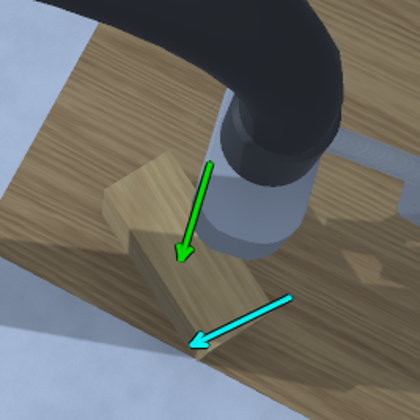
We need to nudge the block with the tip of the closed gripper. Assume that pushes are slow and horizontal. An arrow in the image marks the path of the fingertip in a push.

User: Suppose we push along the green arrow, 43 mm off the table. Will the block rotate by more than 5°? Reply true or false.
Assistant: true
